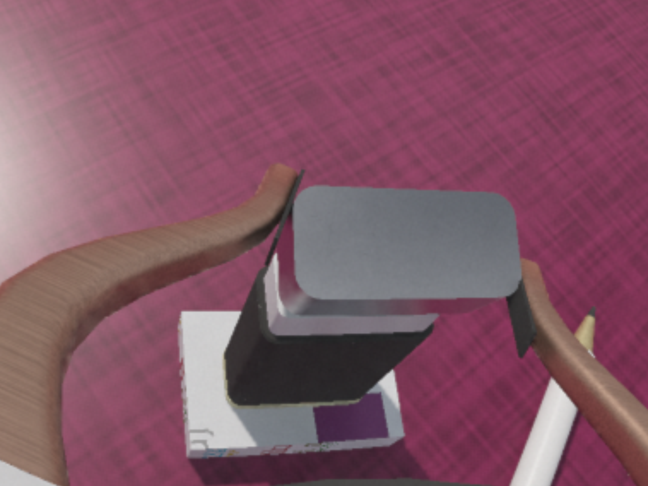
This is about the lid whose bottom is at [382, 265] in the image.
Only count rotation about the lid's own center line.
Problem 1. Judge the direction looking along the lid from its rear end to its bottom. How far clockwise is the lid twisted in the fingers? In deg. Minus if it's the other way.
-21.5
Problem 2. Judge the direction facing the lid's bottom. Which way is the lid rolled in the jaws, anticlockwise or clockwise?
Clockwise
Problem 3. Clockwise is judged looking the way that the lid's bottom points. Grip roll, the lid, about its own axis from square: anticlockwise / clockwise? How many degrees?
21.5 deg anticlockwise
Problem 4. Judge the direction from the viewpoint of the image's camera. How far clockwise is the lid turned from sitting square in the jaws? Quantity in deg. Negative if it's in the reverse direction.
-21.5
